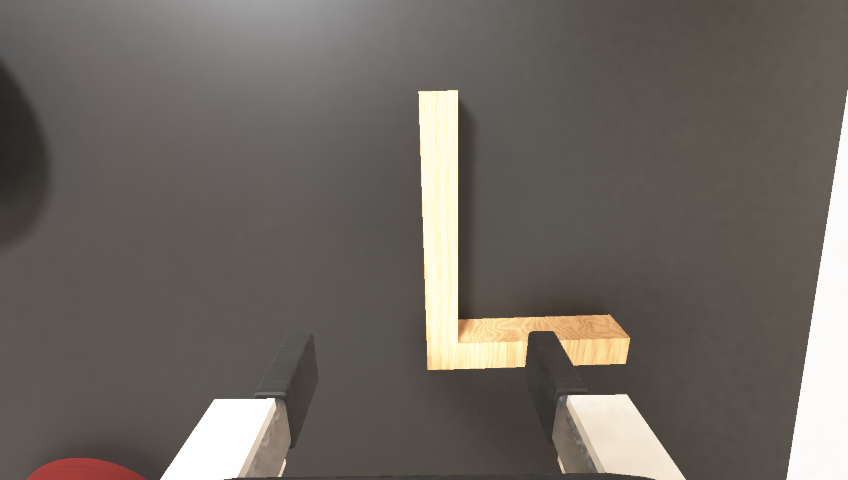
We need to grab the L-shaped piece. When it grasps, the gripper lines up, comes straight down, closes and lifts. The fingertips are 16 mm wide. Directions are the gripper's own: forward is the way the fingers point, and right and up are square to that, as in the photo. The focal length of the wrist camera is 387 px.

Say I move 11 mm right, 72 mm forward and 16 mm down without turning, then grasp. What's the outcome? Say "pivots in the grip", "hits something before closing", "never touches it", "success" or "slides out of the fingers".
success

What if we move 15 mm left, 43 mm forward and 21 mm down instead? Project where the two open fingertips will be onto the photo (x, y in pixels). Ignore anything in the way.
(312, 336) and (463, 334)
